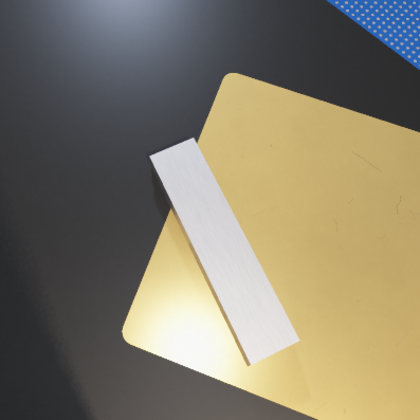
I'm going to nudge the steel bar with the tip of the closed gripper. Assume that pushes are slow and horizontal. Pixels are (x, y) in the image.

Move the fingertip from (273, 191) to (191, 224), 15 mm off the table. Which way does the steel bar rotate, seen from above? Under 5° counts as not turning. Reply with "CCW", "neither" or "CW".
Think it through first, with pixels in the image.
In the image, it goes mostly left.
The center of mass is at (219, 246).
The push's line passes above the center of mass.
Pushing left, above the center of mass, turns it counterclockwise.
Answer: CCW
